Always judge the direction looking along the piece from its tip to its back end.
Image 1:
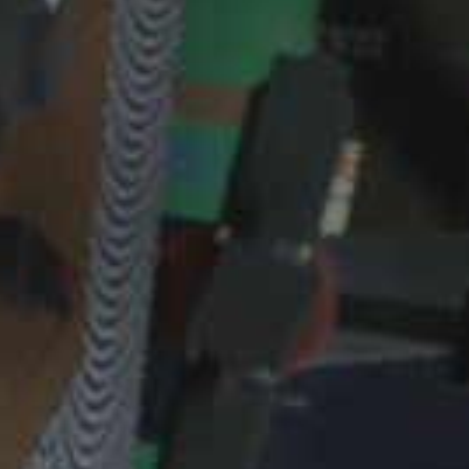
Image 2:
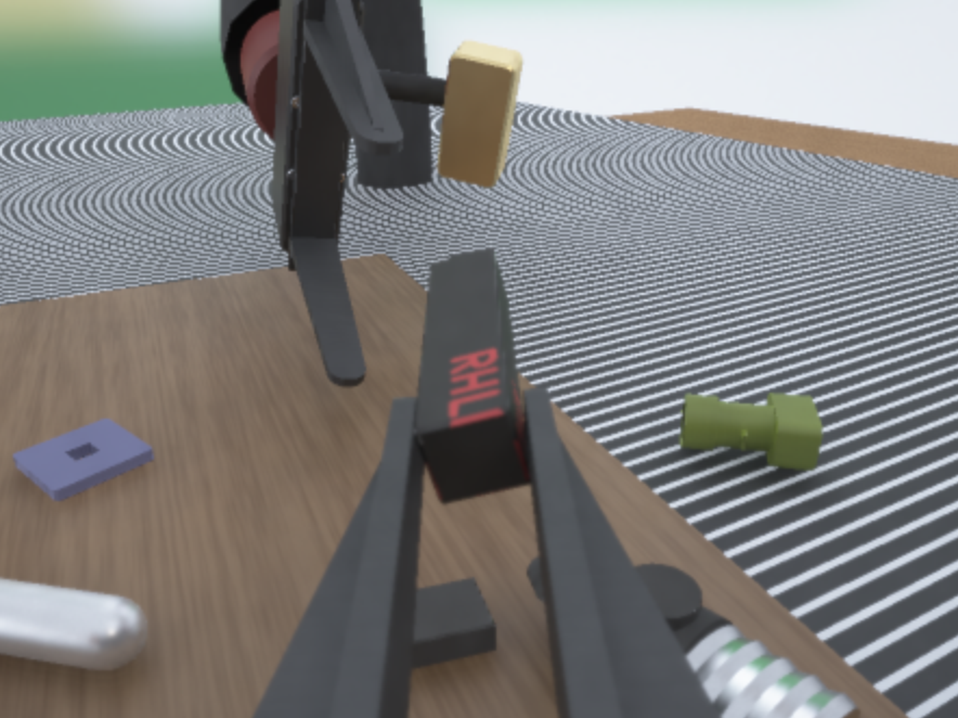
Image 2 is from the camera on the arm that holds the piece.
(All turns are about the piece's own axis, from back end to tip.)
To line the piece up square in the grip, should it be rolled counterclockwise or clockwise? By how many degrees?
12° counterclockwise
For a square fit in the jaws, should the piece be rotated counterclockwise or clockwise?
Counterclockwise
